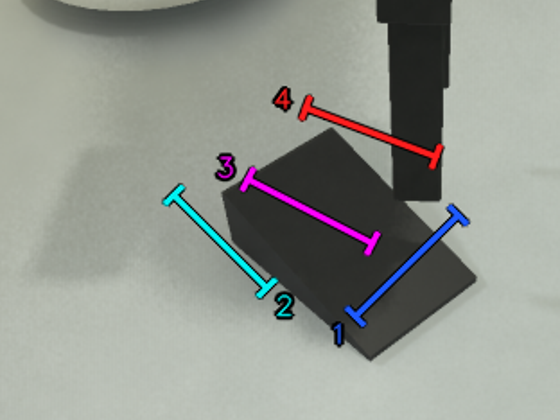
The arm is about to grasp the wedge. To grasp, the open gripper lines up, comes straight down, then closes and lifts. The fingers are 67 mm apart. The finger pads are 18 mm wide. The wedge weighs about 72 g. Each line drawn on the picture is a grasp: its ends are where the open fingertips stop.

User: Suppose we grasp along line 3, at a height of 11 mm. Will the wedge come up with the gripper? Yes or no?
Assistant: No
